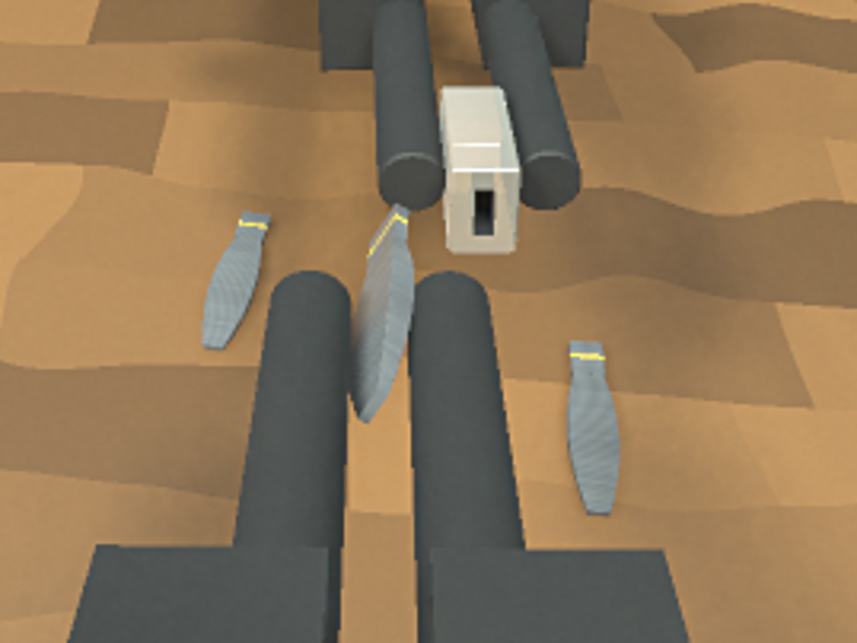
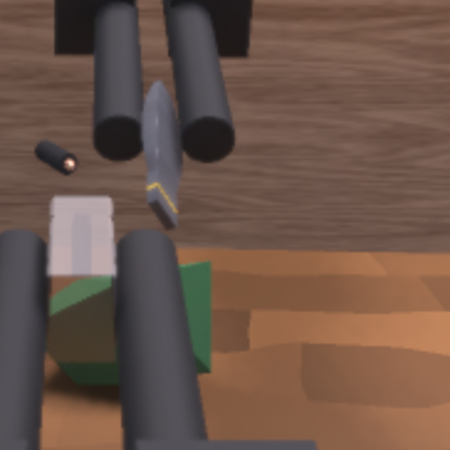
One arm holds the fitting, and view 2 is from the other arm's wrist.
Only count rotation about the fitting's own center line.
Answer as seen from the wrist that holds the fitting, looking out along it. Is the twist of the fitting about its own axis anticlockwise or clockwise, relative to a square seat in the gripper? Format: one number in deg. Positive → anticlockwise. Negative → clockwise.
-31
